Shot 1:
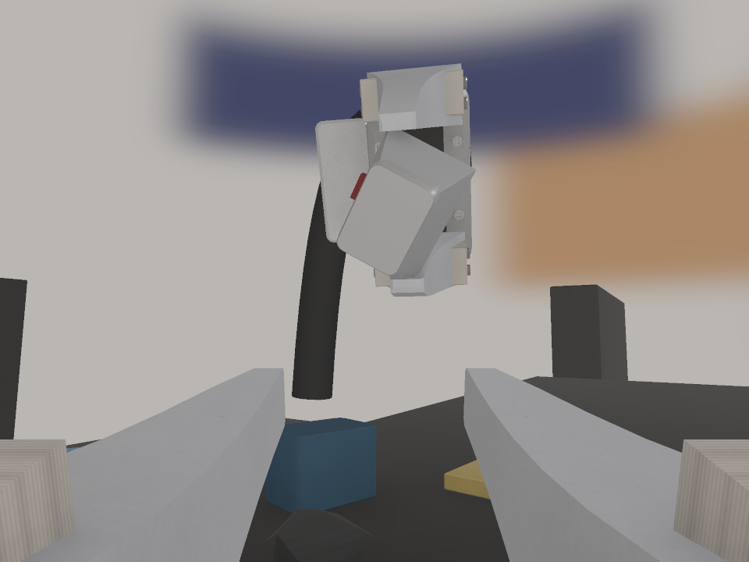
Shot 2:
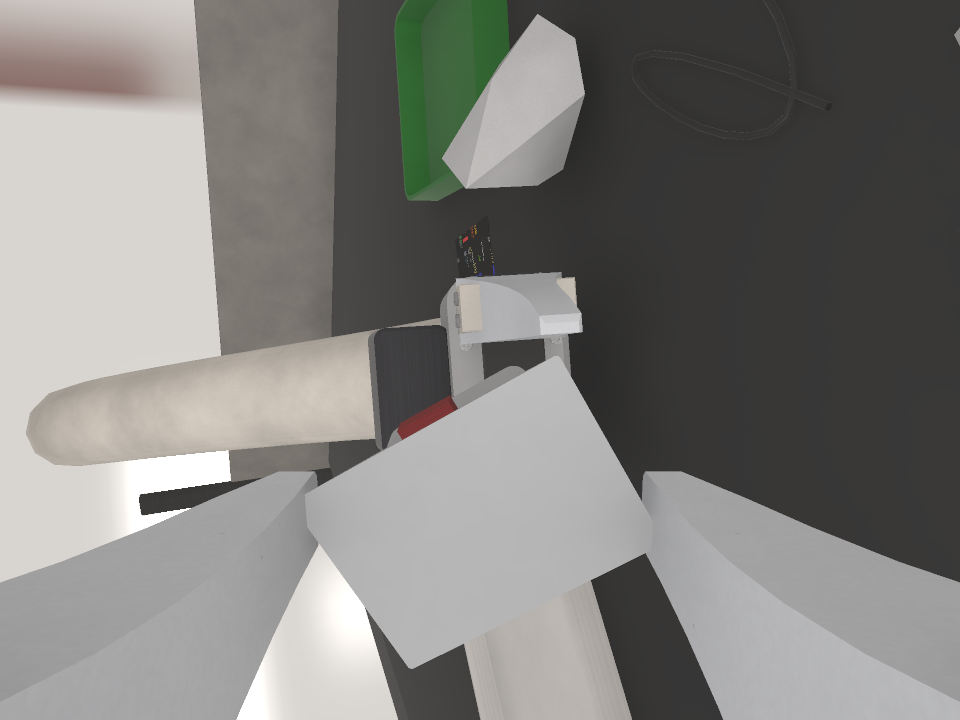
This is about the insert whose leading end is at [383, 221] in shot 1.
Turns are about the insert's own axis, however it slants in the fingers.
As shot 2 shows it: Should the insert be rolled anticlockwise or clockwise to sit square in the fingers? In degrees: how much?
Clockwise, 30°
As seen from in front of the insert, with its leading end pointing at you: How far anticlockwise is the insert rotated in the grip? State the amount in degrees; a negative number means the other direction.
-30
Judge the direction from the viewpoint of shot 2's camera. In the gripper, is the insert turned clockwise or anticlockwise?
Anticlockwise
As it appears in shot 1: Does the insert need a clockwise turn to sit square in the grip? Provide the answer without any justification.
No
